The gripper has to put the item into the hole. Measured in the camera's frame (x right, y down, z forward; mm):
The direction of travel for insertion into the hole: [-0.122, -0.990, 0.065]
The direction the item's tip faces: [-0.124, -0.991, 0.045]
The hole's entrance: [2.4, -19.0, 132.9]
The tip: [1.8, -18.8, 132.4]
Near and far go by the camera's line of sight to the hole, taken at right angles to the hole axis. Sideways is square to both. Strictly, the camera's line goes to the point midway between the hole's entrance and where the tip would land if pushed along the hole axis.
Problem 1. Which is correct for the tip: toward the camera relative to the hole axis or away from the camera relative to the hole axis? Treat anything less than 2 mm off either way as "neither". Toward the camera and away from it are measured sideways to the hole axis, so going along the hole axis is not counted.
neither
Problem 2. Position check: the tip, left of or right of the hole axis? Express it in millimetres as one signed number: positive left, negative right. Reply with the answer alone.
0.6
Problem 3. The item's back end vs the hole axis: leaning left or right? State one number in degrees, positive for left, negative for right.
0
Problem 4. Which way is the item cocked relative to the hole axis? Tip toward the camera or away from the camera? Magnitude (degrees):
toward, 1°
